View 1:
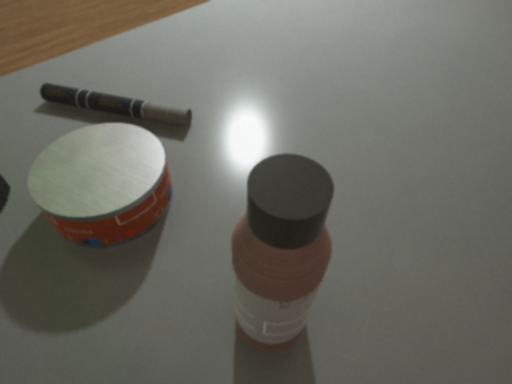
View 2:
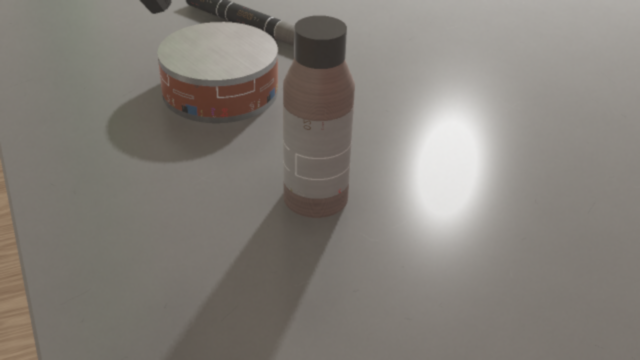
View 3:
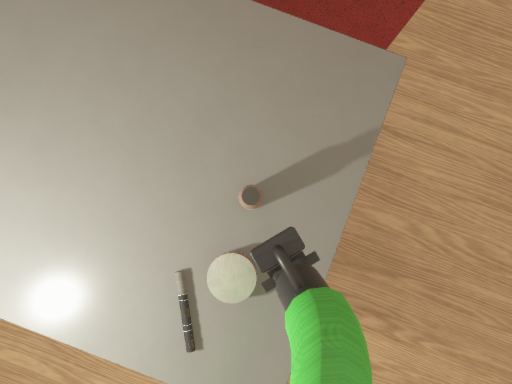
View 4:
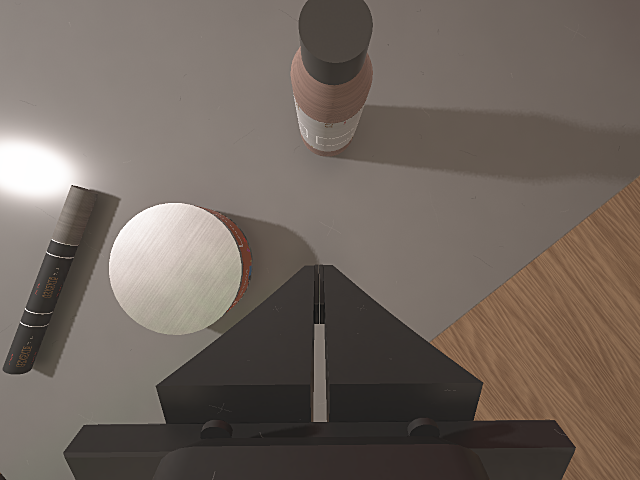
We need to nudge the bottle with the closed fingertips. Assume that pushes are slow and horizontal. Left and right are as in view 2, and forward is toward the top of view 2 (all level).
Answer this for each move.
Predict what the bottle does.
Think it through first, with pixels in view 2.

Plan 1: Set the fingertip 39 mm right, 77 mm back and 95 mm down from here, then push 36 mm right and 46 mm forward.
Center of mass: (317, 127)
Path: (227, 227) to (293, 178)
The push is 14 mm up, and the edge of the base is 20 mm past the center of mass.
Tipping takes table friction over about 1.4, and most tables have less.
Answer: It slides along, and stays upright.
